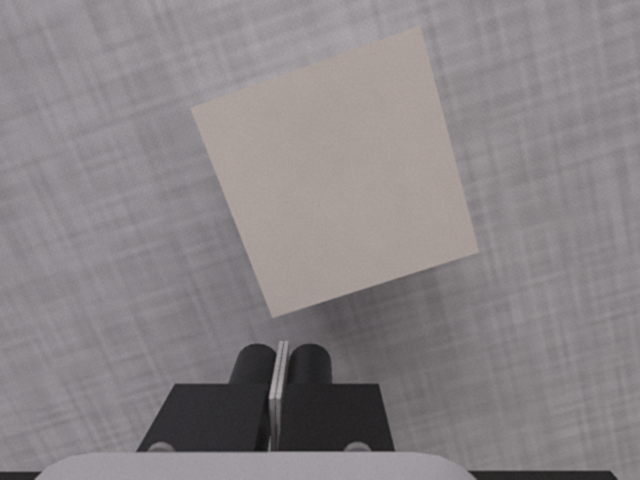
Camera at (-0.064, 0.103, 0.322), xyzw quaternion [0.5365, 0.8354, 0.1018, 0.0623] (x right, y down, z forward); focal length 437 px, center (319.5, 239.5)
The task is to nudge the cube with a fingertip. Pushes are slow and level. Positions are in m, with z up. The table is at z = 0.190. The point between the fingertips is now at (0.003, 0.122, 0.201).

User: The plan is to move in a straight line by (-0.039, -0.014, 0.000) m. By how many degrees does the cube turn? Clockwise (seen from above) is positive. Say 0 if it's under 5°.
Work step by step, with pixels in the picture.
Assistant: The push goes from (284, 365) to (292, 235).
In the picture, it goes mostly up.
The center of mass is at (335, 172).
The push's line passes left of the center of mass.
Pushing up, left of the center of mass, turns it clockwise.
Answer: 14
